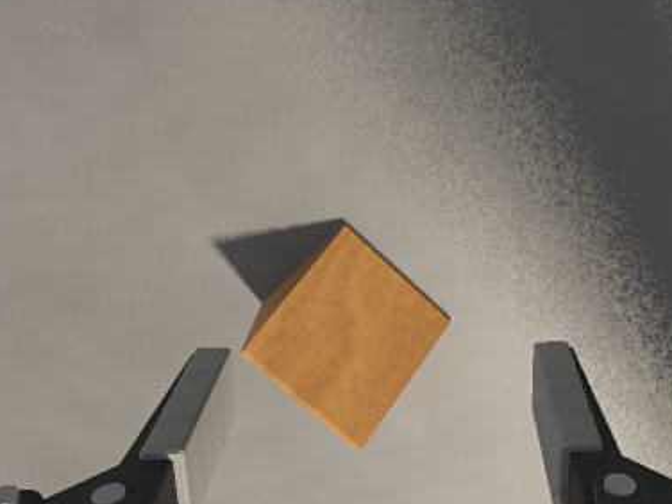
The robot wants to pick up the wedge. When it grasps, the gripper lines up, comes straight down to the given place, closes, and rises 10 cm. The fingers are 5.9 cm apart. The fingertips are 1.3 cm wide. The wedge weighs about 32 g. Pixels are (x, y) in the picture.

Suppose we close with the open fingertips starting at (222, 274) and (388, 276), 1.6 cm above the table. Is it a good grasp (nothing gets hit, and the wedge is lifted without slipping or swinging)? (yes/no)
no
